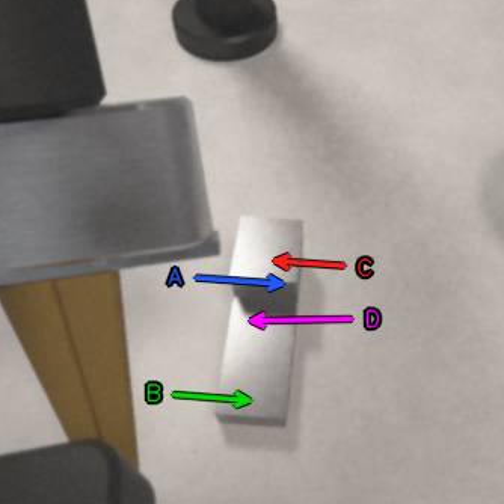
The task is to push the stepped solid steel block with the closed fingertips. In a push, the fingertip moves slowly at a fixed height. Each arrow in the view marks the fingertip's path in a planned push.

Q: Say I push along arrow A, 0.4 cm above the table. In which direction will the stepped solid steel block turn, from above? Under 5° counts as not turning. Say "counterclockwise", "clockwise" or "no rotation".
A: clockwise
